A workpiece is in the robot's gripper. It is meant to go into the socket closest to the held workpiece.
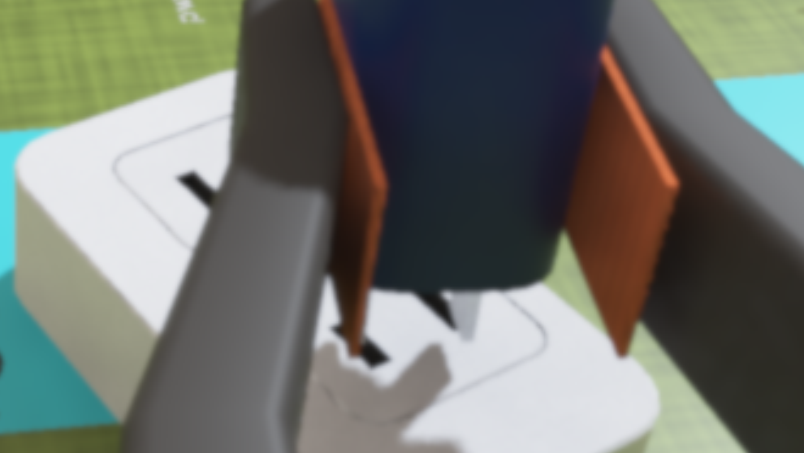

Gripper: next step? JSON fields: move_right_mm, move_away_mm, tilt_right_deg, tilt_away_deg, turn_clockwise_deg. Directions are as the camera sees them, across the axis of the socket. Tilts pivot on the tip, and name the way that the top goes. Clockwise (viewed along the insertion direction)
{"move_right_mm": -0.7, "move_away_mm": 3.2, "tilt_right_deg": 1, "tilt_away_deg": 1, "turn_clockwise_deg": -30}
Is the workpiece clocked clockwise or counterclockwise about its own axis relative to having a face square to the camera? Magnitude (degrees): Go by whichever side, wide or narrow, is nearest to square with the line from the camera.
counterclockwise, 17°
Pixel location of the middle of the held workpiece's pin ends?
(407, 326)
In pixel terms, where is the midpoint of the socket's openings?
(401, 325)
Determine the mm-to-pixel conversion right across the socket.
8.5
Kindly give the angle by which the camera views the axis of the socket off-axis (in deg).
47°
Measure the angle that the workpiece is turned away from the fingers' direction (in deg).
90°
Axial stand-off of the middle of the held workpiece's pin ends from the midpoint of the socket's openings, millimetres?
3.1 mm
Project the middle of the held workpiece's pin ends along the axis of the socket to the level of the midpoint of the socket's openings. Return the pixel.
(403, 344)
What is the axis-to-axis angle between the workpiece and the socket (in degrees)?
1°
